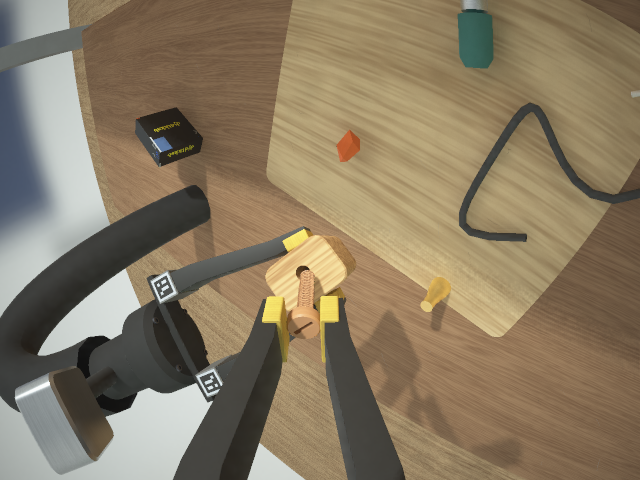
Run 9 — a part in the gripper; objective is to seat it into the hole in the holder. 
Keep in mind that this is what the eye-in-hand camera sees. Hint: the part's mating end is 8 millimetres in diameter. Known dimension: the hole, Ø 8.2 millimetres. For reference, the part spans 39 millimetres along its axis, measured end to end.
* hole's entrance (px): (303, 272)
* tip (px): (307, 276)
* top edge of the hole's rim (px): (303, 265)
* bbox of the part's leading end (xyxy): [300, 269, 314, 281]
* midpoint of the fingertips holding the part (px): (304, 318)
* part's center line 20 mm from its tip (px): (305, 300)
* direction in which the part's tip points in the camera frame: [0.01, -0.49, 0.87]
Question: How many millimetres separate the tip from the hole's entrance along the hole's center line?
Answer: Can't tell exactly when looking along the axis: about 0 to 18 mm. A look from the side would settle it.
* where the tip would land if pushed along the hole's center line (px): (309, 275)
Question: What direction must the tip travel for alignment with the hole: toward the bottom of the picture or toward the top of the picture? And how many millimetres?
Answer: 1.1 mm up
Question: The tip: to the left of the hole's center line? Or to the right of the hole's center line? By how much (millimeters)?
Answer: 3.5 mm right
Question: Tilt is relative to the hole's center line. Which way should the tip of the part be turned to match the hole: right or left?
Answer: Right
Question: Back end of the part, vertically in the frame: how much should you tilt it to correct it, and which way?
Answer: 29°, up
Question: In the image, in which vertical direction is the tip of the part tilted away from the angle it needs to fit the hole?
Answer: Up
